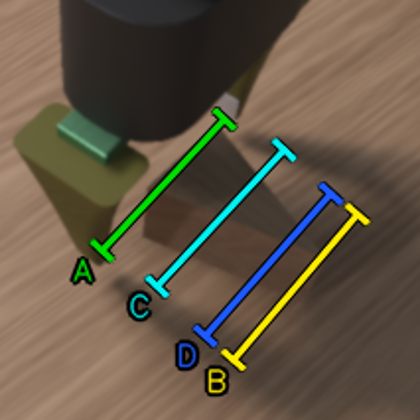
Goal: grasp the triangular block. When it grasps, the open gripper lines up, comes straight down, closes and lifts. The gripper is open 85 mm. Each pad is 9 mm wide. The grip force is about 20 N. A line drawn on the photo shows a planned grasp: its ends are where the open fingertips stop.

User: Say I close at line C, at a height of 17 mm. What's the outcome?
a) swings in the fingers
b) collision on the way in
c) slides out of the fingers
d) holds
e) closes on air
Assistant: d
